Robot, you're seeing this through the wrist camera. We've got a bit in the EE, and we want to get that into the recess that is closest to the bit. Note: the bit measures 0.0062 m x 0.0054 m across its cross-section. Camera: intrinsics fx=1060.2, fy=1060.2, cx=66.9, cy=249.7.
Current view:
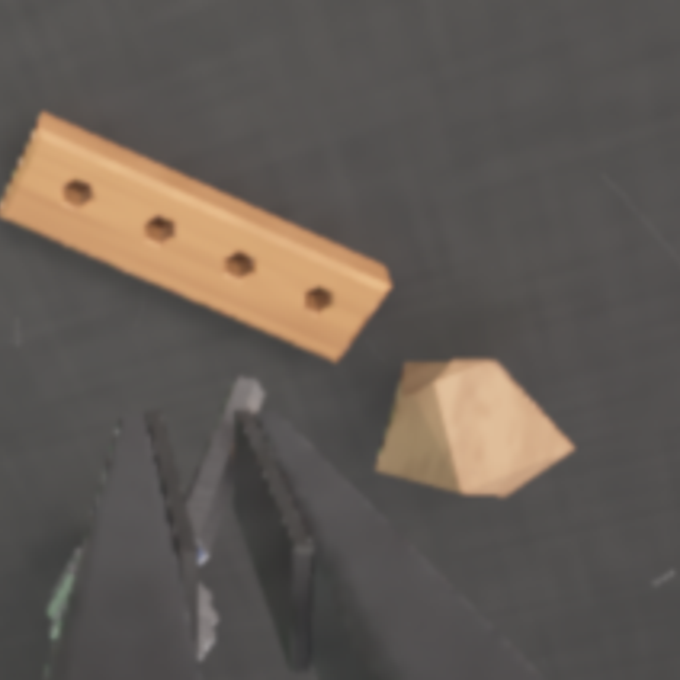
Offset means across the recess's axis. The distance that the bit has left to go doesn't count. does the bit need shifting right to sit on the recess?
yes
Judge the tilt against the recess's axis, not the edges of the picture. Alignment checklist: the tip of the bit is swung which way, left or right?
right
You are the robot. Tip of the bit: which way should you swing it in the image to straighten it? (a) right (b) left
b
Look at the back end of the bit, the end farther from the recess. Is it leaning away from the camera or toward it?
Toward it
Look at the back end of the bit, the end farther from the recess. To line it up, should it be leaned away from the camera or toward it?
Away
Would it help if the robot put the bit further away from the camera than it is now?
No
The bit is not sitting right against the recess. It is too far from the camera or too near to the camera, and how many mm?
Too far from the camera, by 2 mm.
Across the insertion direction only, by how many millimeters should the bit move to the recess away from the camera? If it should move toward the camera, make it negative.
-2 mm
